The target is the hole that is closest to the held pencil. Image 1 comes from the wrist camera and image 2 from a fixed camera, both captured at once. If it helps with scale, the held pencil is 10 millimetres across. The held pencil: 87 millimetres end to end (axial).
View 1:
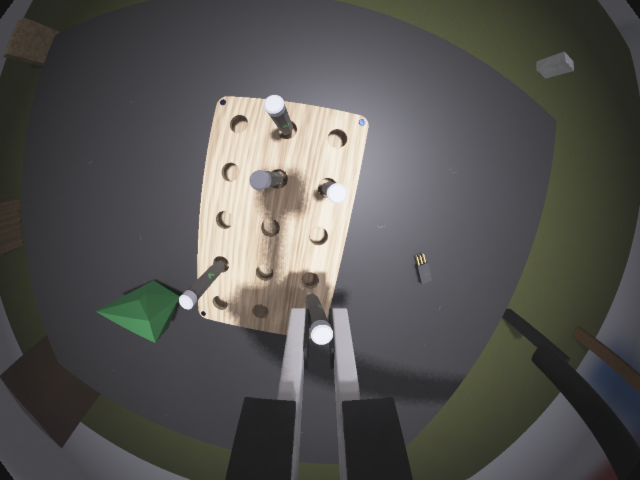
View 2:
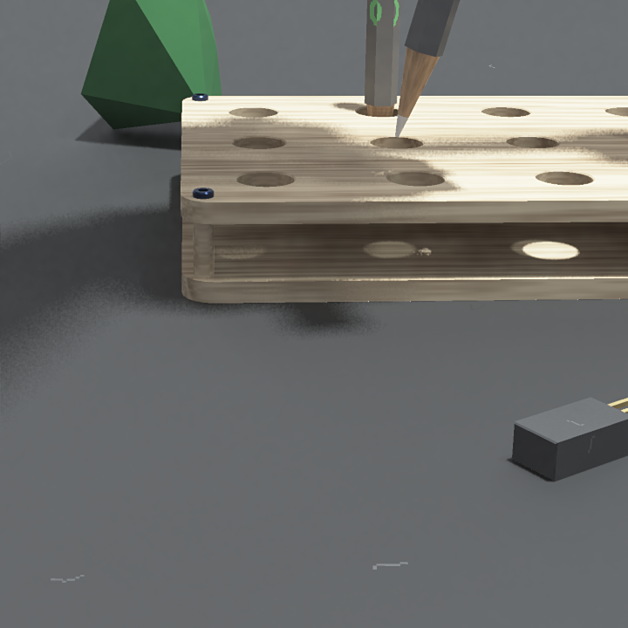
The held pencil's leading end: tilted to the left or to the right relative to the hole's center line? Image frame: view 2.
left

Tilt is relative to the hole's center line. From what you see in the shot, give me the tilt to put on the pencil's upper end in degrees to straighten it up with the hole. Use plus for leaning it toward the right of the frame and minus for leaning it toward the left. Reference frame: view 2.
-15°

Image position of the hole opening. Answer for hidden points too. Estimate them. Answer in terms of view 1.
(310, 280)

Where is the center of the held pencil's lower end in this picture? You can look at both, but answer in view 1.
(309, 292)

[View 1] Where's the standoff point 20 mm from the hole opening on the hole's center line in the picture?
(310, 291)

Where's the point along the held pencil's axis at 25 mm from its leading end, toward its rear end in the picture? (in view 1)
(311, 300)

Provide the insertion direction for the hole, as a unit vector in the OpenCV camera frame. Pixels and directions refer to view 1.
[-0.04, -0.26, 0.97]

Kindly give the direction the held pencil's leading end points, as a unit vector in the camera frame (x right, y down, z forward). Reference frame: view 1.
[-0.11, -0.01, 0.99]

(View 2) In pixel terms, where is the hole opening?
(416, 178)

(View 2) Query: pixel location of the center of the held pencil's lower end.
(396, 136)

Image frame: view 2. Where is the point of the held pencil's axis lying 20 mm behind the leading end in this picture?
(420, 60)

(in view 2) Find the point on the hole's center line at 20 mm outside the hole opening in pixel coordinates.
(419, 100)

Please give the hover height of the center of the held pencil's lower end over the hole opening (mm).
10.9

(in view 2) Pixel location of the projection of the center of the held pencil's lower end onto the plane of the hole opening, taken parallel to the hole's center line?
(395, 178)

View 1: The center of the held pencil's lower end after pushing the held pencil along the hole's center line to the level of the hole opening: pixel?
(309, 286)

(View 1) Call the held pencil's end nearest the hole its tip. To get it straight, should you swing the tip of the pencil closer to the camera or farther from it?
closer

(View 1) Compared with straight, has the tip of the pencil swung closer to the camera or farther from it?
farther
